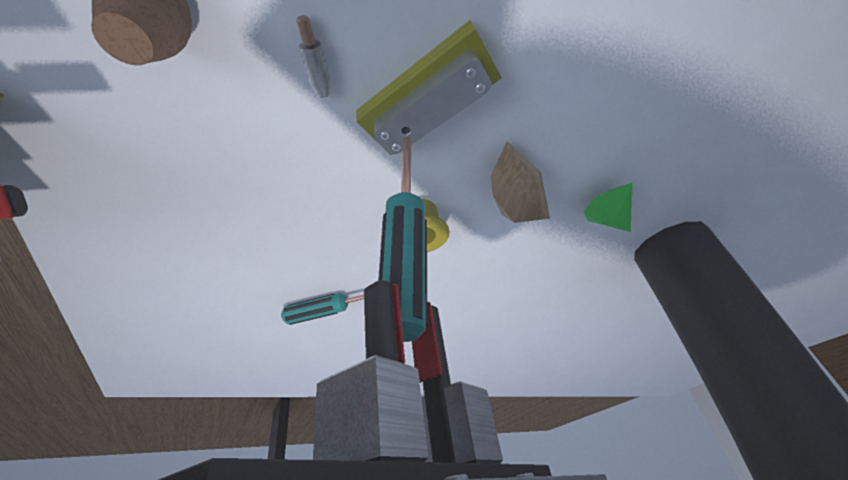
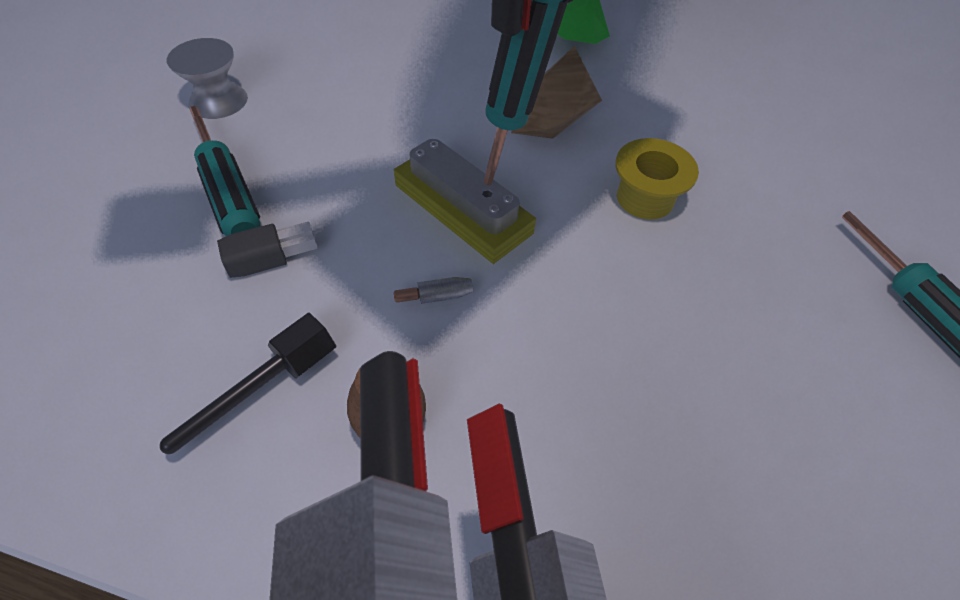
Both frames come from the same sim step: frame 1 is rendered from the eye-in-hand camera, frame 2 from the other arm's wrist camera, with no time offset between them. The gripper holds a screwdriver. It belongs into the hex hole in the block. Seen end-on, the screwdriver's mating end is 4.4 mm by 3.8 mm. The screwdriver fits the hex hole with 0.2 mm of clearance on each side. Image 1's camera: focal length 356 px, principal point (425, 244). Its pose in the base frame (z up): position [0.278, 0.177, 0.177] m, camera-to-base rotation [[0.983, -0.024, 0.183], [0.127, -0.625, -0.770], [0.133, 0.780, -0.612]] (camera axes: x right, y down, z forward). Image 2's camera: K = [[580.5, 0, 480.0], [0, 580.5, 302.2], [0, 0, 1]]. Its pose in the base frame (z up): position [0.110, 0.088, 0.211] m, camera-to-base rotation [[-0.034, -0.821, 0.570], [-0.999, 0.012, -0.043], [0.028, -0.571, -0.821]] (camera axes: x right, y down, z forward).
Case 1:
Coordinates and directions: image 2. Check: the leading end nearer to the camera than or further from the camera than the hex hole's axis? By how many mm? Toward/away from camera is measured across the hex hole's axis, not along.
0.0 mm
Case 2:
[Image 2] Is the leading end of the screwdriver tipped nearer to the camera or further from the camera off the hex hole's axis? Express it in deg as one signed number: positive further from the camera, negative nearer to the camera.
+6
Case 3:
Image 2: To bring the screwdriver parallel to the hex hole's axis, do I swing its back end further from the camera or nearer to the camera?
Further
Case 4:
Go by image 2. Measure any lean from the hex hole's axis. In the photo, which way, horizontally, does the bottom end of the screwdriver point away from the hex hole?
Left
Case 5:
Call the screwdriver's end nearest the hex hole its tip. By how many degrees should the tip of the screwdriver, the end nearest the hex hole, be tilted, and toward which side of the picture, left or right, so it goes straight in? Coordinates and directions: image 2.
8° to the right
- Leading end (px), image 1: (407, 139)
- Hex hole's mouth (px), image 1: (405, 131)
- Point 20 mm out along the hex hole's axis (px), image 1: (410, 156)
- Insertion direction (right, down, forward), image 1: [-0.13, -0.78, 0.61]
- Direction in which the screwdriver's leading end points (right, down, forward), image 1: [0.00, -0.86, 0.52]
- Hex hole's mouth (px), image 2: (487, 193)
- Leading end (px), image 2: (487, 182)
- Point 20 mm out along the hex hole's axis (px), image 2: (489, 159)
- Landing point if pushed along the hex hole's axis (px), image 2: (487, 193)
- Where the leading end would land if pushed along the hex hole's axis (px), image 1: (406, 131)
